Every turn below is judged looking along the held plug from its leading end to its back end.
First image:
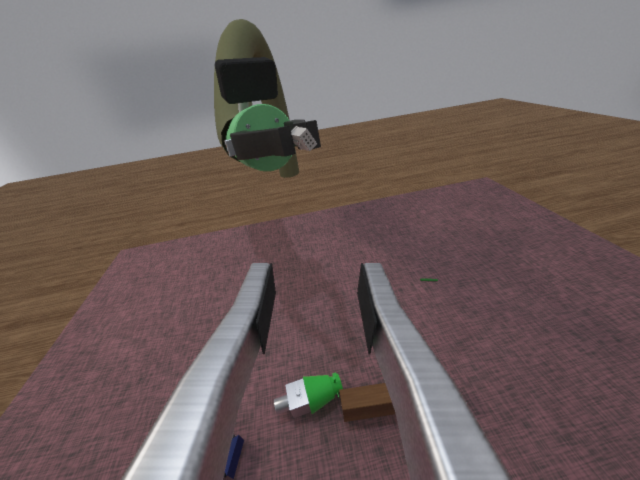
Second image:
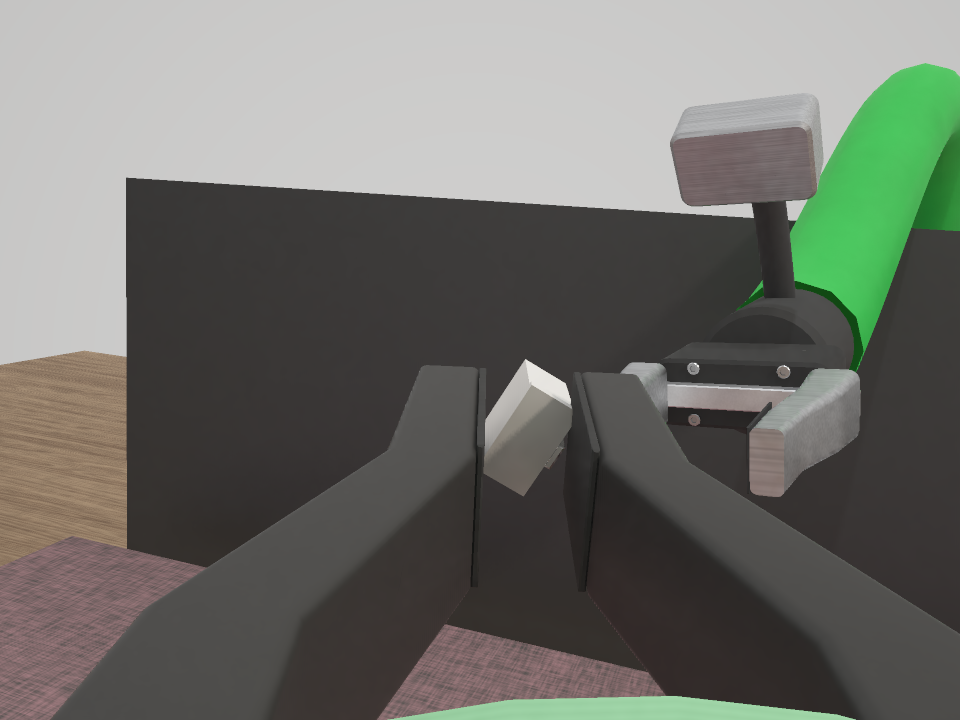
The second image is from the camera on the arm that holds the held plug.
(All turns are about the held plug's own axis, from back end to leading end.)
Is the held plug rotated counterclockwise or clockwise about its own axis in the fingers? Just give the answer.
Counterclockwise
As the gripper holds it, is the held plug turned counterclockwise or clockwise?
Counterclockwise
